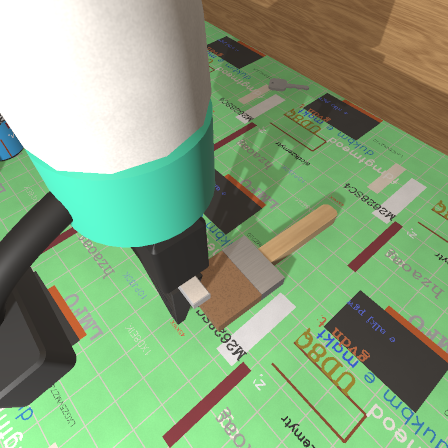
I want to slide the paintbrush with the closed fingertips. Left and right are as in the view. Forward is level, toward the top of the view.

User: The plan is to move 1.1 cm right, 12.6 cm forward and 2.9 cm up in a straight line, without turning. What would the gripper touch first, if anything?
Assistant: Nothing
